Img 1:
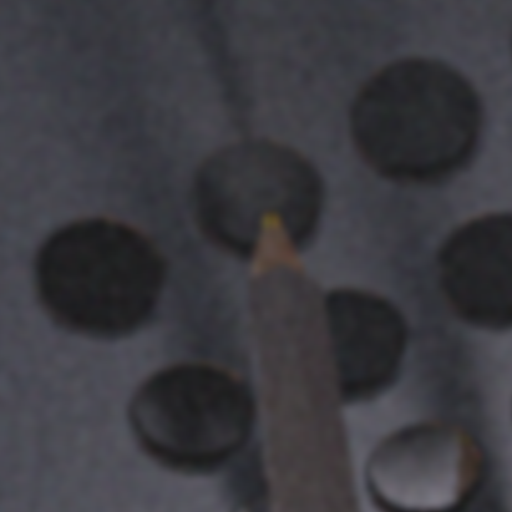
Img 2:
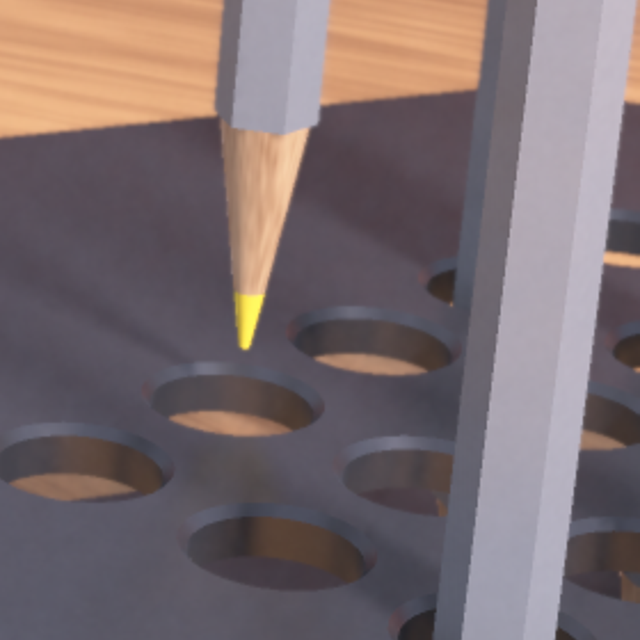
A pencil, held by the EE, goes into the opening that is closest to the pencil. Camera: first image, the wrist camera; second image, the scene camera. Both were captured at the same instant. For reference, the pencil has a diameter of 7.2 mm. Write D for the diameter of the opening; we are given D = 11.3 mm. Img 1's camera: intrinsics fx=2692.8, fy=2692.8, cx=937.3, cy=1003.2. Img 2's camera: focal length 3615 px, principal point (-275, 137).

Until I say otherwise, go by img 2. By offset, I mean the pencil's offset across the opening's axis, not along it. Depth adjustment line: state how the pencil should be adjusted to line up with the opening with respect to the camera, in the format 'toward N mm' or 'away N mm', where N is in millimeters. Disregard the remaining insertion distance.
toward 0.7 mm
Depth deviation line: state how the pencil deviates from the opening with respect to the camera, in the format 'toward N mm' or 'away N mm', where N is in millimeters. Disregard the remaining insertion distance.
away 0.7 mm
